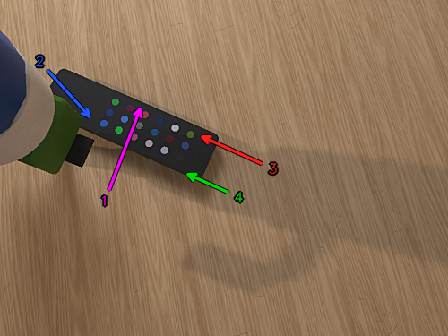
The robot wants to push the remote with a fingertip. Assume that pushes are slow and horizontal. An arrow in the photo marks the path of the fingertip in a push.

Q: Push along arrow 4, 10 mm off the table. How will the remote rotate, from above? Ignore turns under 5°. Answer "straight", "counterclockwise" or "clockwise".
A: straight
